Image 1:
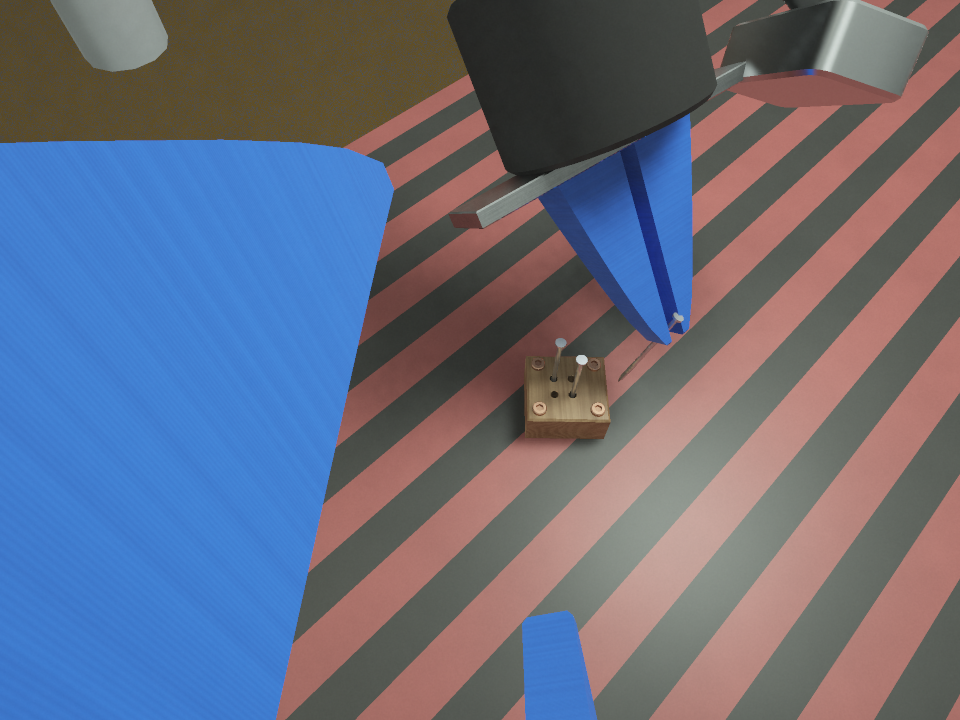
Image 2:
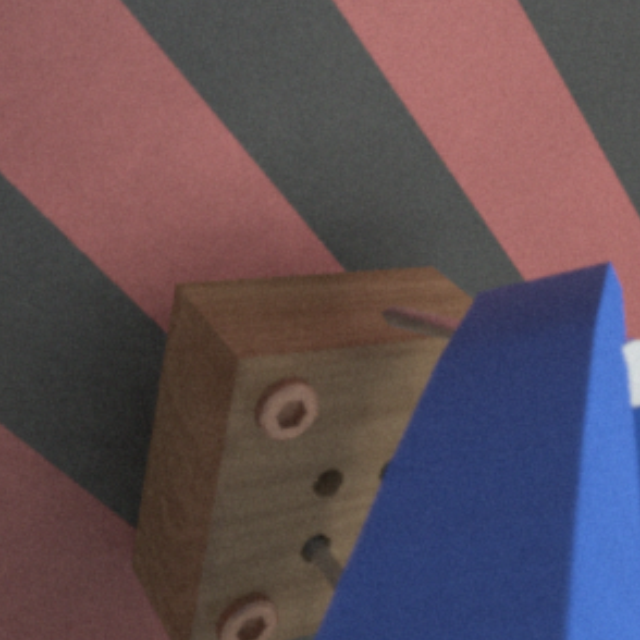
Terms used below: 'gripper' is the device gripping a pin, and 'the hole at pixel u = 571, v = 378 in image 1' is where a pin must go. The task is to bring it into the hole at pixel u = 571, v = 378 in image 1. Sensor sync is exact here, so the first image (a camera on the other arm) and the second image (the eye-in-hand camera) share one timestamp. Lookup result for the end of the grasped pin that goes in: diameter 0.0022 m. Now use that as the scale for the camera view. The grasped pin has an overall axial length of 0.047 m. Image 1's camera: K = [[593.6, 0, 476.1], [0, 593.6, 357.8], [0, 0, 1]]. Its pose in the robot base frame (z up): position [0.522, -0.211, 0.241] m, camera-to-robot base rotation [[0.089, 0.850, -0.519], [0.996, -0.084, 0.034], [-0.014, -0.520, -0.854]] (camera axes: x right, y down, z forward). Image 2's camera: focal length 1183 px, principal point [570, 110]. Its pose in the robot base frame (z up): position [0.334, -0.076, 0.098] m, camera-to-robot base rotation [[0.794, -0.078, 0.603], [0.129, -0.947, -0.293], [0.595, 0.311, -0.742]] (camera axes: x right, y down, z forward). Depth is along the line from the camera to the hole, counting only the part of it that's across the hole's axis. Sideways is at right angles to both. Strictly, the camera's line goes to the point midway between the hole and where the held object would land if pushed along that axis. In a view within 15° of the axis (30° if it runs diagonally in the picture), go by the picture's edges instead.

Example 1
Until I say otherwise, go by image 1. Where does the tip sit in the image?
[618, 381]
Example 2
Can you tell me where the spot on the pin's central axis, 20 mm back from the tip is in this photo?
[641, 356]
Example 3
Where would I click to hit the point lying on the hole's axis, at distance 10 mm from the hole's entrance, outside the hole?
[574, 368]
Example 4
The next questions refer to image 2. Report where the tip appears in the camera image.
[381, 313]
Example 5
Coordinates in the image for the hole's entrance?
[328, 483]
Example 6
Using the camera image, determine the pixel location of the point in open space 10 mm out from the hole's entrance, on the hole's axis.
[370, 535]
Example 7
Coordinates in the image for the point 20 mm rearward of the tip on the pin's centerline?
[467, 333]
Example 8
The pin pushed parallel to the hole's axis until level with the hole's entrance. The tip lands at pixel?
[376, 308]
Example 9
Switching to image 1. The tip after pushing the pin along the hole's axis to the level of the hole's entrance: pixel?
[617, 382]
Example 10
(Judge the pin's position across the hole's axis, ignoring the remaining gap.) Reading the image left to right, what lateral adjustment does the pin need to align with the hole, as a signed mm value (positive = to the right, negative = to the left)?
-20.7 mm
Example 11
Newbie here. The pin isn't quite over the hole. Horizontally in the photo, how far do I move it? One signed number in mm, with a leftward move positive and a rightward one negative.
+20.7 mm
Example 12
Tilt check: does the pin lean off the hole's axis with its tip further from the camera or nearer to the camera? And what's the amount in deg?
14.2 degrees nearer
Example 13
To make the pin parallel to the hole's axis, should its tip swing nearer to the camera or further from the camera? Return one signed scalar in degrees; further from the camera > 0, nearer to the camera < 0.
14.2
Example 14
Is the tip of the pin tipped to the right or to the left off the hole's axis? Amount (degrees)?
16.9 degrees left
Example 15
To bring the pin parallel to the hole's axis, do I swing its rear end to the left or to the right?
left
